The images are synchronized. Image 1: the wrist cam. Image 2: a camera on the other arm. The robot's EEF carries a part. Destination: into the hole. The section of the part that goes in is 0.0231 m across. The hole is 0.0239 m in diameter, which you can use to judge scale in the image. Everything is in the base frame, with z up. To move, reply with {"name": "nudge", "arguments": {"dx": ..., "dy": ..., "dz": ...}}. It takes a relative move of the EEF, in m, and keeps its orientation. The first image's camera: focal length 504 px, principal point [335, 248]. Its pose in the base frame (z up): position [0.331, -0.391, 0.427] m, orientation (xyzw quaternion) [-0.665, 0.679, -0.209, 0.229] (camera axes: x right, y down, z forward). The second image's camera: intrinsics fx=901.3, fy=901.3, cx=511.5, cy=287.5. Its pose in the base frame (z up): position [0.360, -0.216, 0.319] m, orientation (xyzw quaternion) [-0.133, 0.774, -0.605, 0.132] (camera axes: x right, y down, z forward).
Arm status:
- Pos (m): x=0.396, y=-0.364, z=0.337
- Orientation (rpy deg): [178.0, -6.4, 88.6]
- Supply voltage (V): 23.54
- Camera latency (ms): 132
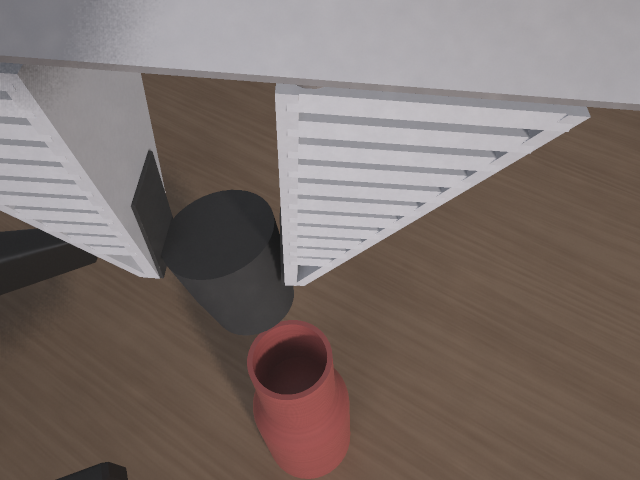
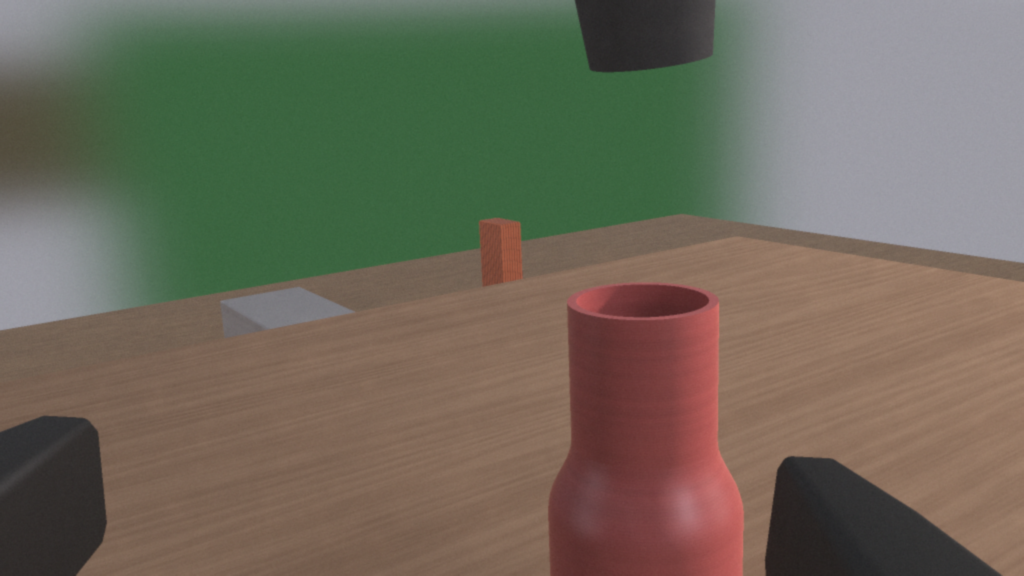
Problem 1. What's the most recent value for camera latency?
132 ms
